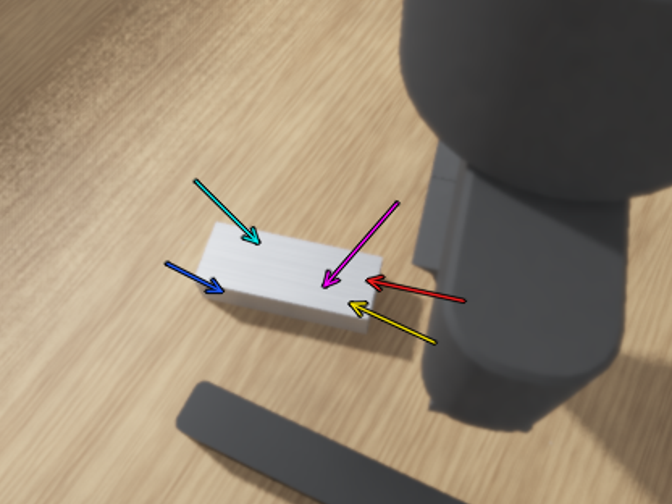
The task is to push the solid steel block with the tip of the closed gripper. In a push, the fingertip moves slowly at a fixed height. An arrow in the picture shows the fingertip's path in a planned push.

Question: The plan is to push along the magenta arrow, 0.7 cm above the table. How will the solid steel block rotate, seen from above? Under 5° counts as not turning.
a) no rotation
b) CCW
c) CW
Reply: c
